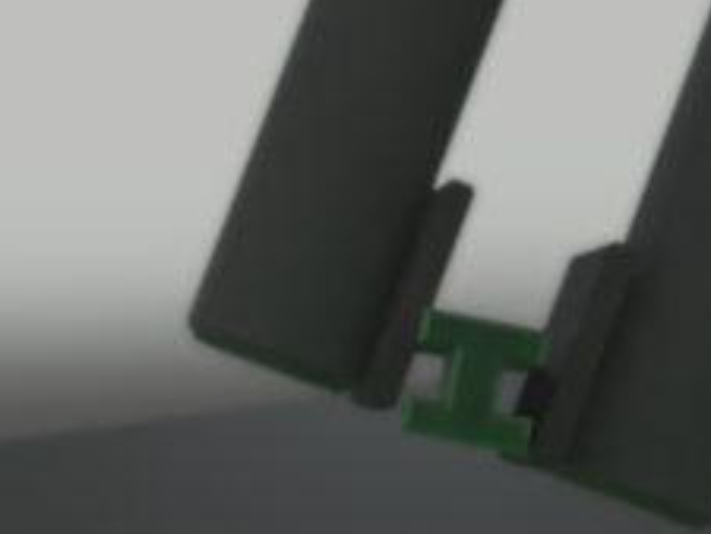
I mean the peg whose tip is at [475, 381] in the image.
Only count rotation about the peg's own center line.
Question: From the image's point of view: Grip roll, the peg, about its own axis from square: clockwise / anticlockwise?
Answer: Anticlockwise
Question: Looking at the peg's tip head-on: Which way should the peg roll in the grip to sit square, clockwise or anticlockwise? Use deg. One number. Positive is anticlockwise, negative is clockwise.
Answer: -9
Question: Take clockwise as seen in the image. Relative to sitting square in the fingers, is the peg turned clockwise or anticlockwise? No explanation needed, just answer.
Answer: Anticlockwise
